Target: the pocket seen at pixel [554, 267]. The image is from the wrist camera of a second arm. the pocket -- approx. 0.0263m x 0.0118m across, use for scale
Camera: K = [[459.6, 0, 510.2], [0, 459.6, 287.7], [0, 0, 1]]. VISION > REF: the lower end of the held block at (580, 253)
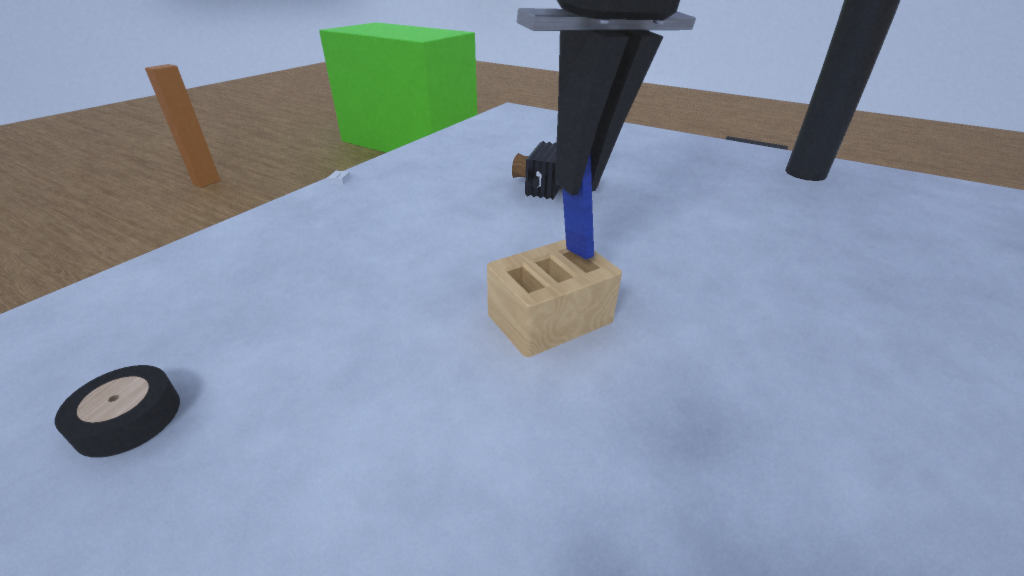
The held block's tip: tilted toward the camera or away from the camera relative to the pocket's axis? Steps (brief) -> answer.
Tip at (580, 253)
30 mm back along its center line: (577, 210)
If it were straight, that would be at (584, 211)
The difference has a component of 1.8 px away from the camera
At about 0.72 px/mm, that's 1.8 / 0.72 = 2.5 mm
Its upper end leans asin(2.5 / 30) = 5° that way, so its tip points toward the camera
Answer: Toward

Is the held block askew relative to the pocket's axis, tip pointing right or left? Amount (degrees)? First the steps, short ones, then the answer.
Tip at (580, 253)
30 mm back along its center line: (577, 210)
If it were straight, that would be at (584, 211)
The difference has a component of 7.3 px left
At about 1.63 px/mm, that's 7.3 / 1.63 = 4.5 mm
Its upper end leans asin(4.5 / 30) = 9° that way, so its tip points right
Answer: Right, 9°

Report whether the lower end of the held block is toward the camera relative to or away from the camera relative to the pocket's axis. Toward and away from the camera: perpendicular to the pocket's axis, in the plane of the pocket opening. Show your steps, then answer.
Tip at (580, 253), pocket at (554, 267)
Gap along the axis ≈ 1.9 mm
Pushed straight in, it lands at (579, 255)
Its miss has a component of 13.7 px away from the camera
Scale that way ≈ 0.83 px/mm
Offset = 13.7 / 0.83 = 16.5 mm
Answer: Away

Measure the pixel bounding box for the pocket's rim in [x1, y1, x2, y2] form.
[535, 255, 574, 280]

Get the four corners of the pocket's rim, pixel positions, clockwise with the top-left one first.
(535, 260), (550, 255), (574, 274), (558, 280)

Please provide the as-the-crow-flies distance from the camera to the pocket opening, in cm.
29.2 cm

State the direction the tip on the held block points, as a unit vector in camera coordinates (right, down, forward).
[0.12, 0.86, 0.49]

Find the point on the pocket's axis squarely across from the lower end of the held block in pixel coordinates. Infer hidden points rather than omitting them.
(554, 264)
